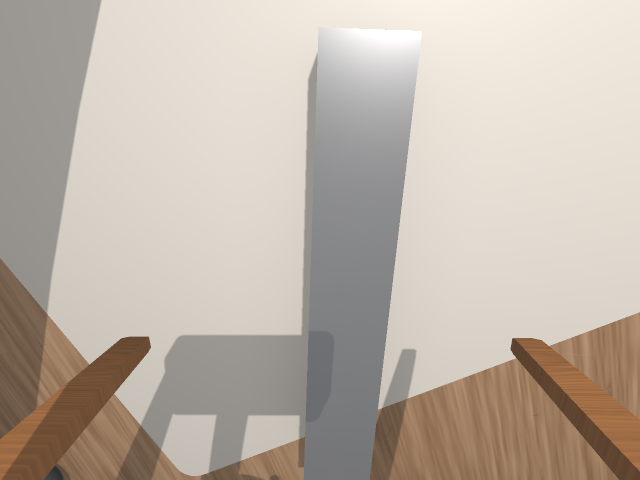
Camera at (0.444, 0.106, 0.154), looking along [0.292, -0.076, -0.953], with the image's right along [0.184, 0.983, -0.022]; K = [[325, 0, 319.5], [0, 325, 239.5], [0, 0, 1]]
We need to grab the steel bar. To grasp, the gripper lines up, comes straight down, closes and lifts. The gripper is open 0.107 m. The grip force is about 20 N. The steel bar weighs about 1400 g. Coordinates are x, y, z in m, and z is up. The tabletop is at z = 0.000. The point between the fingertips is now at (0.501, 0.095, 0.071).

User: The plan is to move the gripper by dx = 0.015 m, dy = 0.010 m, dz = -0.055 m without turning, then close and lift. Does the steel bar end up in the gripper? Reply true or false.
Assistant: true

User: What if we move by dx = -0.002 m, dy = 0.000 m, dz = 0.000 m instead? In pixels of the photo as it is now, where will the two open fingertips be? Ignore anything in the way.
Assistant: (147, 335) and (511, 336)

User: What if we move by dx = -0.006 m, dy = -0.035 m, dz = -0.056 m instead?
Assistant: (138, 269) and (368, 269)

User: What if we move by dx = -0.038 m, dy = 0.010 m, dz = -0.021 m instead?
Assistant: (174, 200) and (505, 198)

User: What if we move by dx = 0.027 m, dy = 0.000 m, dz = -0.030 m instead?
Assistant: (210, 354) and (472, 356)

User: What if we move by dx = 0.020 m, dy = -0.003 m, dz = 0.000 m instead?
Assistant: (162, 396) and (502, 400)

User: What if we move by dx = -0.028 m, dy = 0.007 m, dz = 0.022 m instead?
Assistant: (78, 285) and (602, 286)
